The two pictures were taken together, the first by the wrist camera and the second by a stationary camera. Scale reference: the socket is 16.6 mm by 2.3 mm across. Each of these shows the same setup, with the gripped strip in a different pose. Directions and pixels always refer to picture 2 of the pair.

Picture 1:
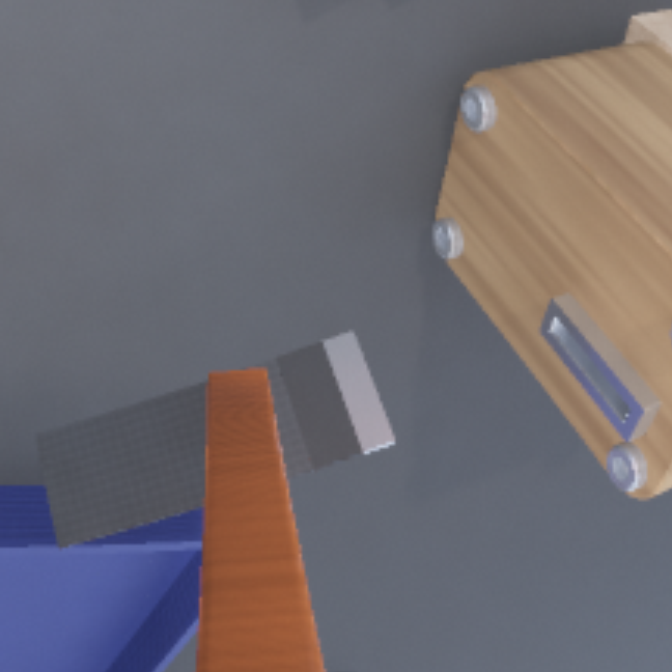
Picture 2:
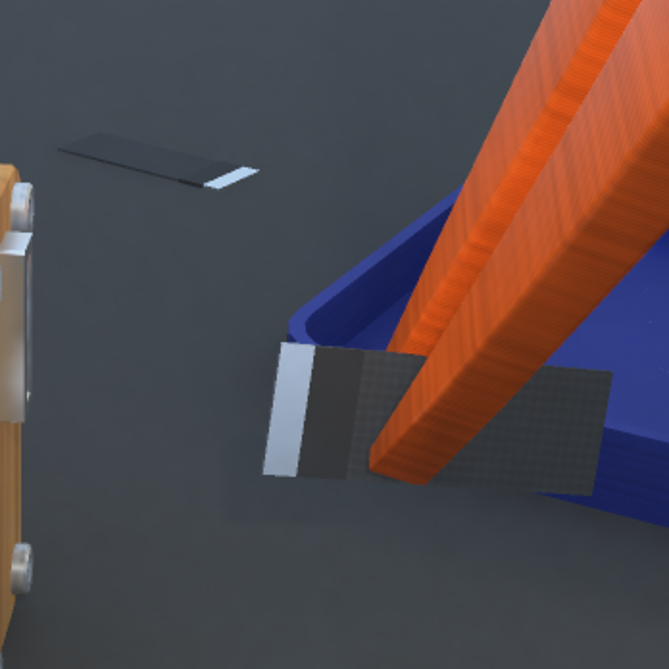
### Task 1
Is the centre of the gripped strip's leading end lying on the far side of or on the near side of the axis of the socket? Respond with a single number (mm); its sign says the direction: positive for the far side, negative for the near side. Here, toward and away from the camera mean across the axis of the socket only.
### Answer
3
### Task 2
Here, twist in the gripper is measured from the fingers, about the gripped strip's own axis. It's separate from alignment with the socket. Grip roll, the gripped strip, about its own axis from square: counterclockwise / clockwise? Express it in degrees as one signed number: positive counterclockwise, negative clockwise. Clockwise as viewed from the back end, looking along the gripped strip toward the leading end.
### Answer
-32.1
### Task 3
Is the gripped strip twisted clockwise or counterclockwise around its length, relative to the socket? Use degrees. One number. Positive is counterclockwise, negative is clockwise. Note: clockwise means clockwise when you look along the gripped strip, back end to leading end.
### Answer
-13.1

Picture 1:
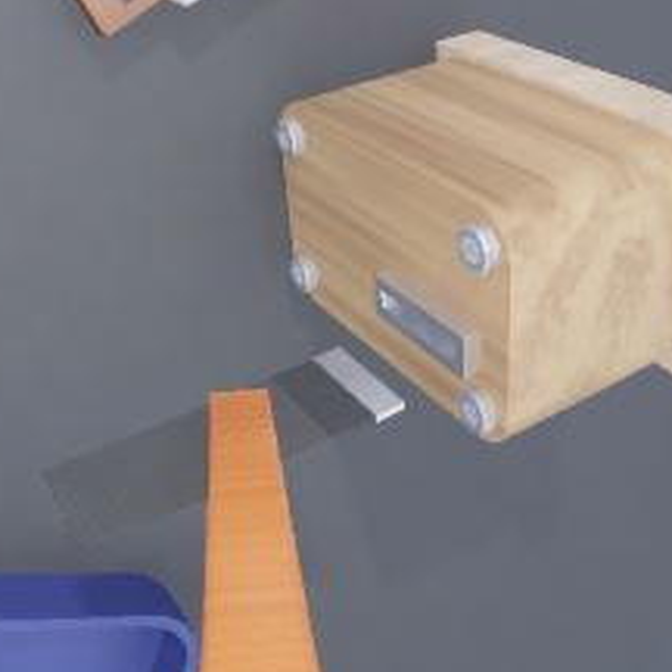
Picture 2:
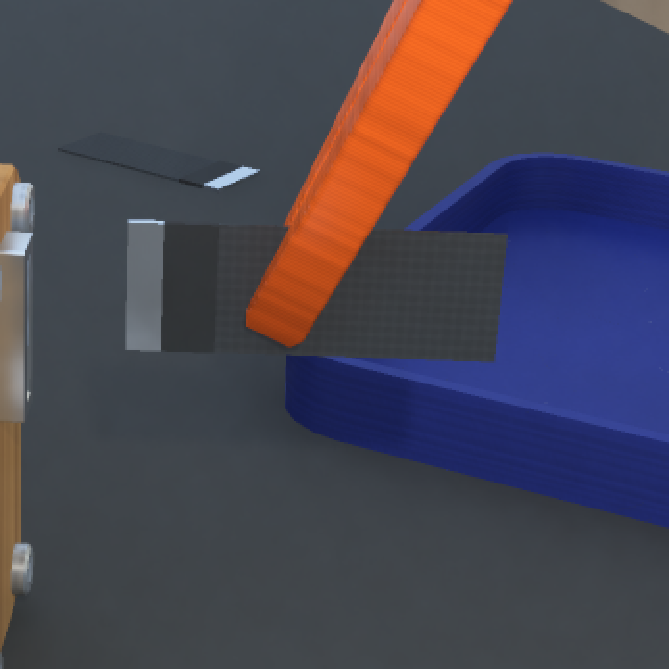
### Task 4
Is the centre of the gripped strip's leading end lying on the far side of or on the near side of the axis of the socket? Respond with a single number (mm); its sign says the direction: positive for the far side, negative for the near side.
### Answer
-2
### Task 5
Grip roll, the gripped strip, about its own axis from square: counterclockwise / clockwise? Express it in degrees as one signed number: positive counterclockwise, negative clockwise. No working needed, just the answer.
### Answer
0.0
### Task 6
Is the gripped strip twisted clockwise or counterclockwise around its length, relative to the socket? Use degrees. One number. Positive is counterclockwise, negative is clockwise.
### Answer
0.0
